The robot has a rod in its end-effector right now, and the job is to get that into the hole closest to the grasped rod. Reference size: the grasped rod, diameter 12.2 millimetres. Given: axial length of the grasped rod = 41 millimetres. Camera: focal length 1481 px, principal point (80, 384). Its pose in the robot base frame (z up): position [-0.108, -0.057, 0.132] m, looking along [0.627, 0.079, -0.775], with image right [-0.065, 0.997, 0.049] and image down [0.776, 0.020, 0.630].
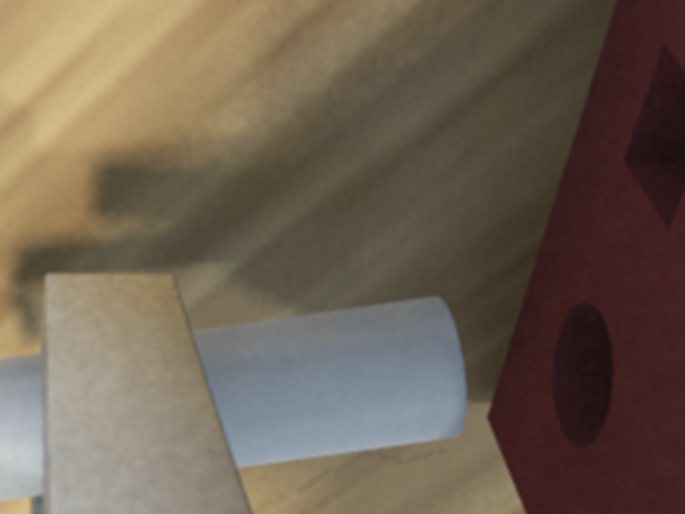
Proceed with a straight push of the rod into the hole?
Not yet. Tilt the rod's back end 9 deg toward the top of the picture and 4 deg nearer to the camera, pivoting on its tip. Then push it straight in.

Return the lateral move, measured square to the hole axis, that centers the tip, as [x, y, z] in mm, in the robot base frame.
[0.5, 0.0, 0.1]

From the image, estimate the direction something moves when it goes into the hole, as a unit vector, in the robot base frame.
[0.00, 1.00, 0.00]

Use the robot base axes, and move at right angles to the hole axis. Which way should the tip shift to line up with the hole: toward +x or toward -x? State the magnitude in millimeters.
+x, 1 mm
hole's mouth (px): (581, 375)
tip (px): (445, 366)
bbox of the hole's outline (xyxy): [552, 302, 613, 447]
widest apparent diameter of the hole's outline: 145 px
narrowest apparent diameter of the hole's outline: 61 px
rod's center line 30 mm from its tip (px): (101, 415)
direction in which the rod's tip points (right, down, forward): [0.99, -0.14, 0.00]
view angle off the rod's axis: 76 deg
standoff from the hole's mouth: 12 mm
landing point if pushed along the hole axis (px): (583, 369)
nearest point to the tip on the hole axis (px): (444, 372)
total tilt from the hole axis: 10 deg
